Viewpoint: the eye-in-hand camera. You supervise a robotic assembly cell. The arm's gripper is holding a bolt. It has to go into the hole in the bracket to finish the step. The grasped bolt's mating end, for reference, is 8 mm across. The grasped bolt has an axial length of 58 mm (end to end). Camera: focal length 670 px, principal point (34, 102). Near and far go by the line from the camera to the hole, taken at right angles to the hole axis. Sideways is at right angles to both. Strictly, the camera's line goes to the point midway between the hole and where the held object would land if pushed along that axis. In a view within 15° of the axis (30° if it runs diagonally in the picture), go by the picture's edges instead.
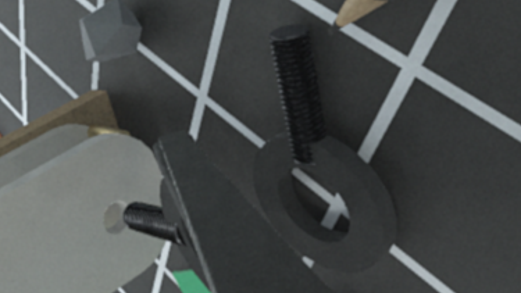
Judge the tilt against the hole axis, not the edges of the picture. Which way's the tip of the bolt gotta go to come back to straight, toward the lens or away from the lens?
Toward
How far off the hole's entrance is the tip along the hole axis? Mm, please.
10.6 mm
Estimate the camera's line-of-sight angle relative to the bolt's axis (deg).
25°
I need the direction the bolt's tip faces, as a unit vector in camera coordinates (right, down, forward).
[-0.28, 0.05, 0.96]
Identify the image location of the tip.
(135, 215)
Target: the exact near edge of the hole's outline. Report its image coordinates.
(105, 212)
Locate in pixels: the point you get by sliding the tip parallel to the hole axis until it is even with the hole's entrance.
(113, 206)
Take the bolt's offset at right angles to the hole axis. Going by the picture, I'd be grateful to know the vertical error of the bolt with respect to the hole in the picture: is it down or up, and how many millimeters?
Up, 2.4 mm
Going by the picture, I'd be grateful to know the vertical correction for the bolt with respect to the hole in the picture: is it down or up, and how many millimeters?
Down, 2.4 mm
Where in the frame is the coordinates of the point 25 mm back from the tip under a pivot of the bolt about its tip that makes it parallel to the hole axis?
(198, 241)
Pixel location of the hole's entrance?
(117, 217)
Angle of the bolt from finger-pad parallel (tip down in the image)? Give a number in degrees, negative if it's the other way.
15
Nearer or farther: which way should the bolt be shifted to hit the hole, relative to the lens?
Farther
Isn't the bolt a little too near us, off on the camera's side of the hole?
Yes
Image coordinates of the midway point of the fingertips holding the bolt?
(198, 232)
